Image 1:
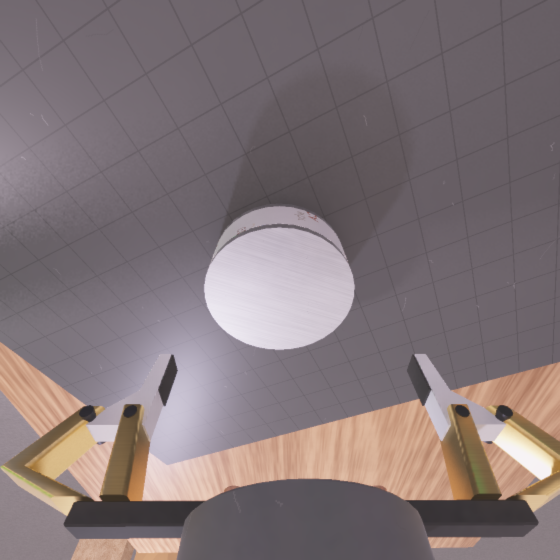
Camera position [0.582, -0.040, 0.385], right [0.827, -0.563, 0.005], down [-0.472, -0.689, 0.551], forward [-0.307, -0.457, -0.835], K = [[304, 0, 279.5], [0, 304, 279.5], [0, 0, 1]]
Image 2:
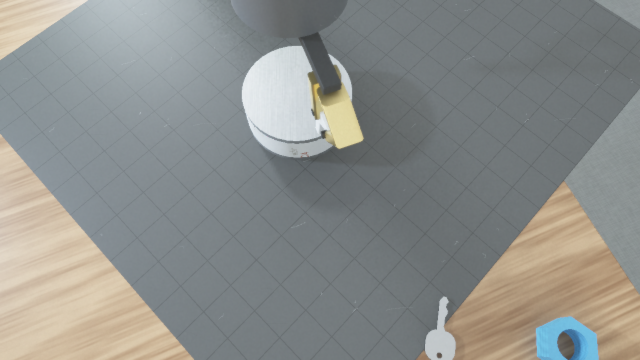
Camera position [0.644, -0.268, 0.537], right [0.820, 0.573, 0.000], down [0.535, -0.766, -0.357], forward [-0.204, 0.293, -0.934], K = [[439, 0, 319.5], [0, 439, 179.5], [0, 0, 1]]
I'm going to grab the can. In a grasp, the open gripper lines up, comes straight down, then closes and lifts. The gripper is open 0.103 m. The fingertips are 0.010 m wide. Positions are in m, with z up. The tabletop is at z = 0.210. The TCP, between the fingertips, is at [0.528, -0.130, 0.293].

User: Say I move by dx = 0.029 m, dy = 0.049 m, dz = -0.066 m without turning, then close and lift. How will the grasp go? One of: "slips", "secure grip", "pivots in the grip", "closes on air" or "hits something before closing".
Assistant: closes on air

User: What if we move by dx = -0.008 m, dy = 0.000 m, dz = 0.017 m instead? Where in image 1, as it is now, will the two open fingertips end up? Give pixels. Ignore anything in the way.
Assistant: [149, 403] and [405, 403]

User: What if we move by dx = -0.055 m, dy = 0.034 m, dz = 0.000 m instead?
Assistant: [31, 366] and [263, 366]

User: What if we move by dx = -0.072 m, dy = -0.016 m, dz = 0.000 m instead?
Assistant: [101, 431] and [293, 431]

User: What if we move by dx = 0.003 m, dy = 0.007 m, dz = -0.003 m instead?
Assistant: [171, 346] and [407, 346]

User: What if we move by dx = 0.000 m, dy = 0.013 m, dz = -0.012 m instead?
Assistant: [163, 326] and [389, 326]

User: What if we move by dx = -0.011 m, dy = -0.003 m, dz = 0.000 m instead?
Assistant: [163, 375] and [388, 375]

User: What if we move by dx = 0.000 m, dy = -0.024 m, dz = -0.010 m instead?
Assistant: [216, 373] and [419, 373]

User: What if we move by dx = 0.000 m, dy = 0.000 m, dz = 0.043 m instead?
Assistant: [138, 465] and [456, 464]
